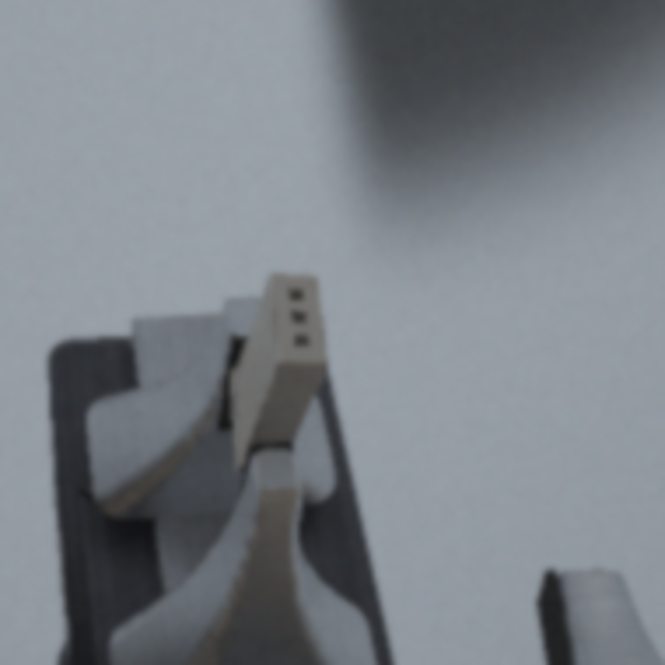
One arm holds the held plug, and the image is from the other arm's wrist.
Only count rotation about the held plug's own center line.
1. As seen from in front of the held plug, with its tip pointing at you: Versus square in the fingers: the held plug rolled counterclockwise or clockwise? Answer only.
Clockwise
